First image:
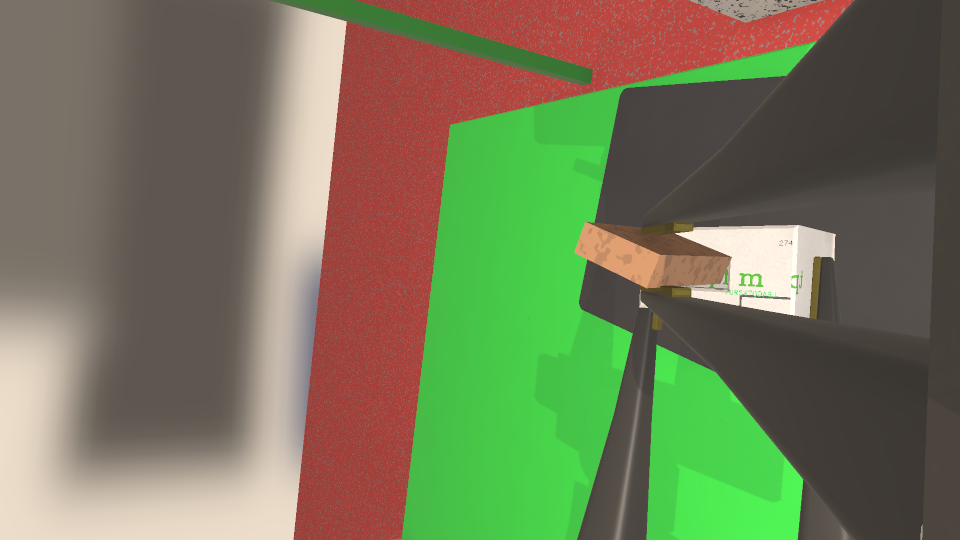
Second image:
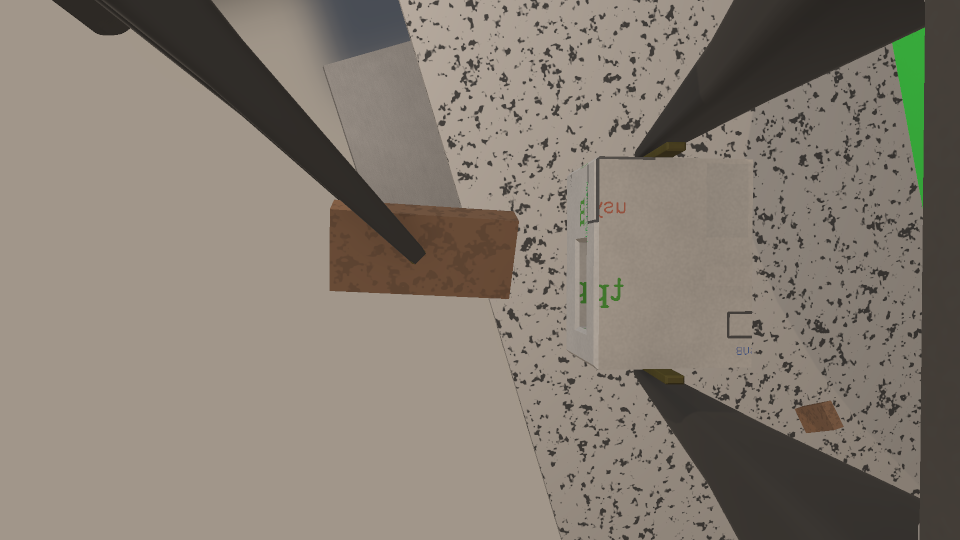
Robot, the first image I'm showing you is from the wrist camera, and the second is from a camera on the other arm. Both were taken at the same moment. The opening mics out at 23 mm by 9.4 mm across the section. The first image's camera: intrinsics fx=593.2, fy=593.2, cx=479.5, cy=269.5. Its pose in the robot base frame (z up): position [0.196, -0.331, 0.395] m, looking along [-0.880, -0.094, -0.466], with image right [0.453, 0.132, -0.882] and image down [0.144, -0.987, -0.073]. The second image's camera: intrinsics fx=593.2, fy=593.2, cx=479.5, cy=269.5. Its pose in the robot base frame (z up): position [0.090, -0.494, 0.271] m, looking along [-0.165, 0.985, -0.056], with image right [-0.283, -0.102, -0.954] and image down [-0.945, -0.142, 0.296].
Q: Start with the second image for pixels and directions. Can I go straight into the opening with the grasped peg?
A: Not yet. Swing the grasped peg's back end 3 degrees down in the image, pivoting on its tip. Turn it 22 degrees counterclockwise, as seen from its back end. Move the grasped peg 0.0080 m down in the image and 0.0052 m closer to the camera. Then slide it straight in.

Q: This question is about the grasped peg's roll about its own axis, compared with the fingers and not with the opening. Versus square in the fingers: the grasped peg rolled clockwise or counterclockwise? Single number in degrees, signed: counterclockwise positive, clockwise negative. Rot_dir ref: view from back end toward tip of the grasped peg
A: -22
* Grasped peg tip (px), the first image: [692, 256]
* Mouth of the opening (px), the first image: [692, 273]
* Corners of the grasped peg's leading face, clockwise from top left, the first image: [666, 230], [732, 257], [720, 283], [656, 255]
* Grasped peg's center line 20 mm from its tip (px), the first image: [663, 255]
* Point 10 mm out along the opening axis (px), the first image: [678, 273]
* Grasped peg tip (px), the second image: [511, 255]
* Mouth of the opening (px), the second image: [580, 285]
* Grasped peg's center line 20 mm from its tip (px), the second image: [437, 251]
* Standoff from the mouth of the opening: 0.0177 m
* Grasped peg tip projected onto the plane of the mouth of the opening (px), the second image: [575, 255]
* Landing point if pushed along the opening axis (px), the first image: [716, 258]
